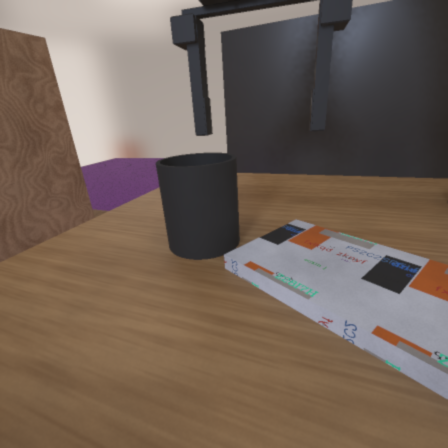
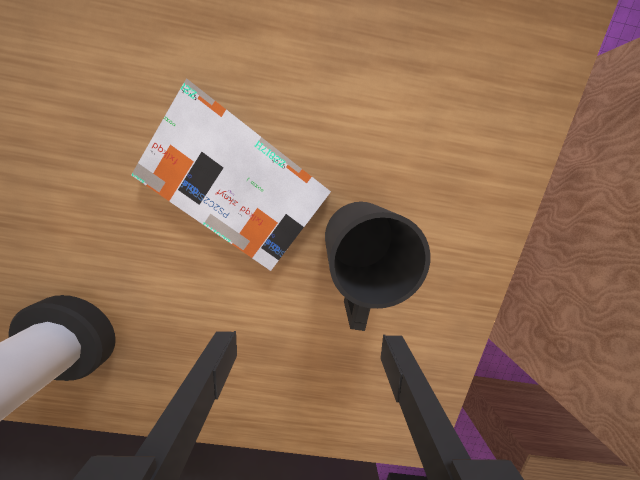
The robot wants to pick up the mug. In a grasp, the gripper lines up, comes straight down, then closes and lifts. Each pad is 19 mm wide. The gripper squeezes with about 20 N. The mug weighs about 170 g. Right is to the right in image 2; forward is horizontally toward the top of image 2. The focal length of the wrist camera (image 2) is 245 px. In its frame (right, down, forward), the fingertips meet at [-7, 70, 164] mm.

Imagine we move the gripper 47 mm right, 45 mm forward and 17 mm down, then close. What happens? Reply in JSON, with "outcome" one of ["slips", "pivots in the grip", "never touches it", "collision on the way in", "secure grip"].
{"outcome": "secure grip"}

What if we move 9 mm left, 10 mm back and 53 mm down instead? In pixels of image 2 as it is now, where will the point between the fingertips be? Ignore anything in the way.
[300, 316]

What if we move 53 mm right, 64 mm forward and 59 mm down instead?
[372, 232]
